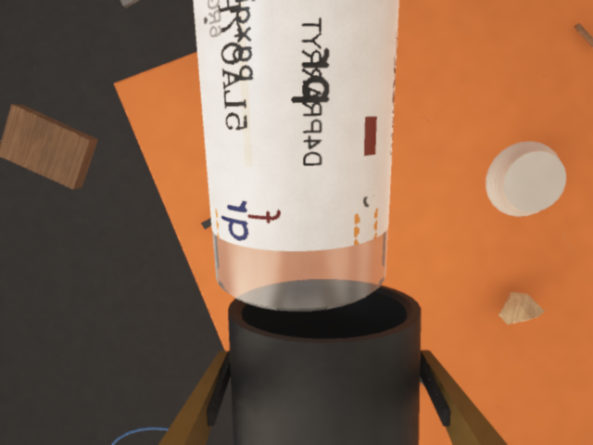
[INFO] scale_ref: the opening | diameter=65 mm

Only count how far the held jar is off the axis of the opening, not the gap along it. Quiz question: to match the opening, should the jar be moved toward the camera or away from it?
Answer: Away from it
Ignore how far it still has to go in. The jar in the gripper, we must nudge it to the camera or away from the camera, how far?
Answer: Away from the camera, 4.9 mm.
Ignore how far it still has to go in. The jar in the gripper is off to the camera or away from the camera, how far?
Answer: To the camera, 4.9 mm.
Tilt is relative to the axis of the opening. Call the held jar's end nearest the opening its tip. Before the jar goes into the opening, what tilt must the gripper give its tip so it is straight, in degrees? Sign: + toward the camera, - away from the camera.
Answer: +9°
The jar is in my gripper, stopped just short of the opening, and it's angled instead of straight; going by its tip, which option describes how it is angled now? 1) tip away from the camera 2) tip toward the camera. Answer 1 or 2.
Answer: 1
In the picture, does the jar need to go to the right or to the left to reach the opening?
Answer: It needs to go to the right.
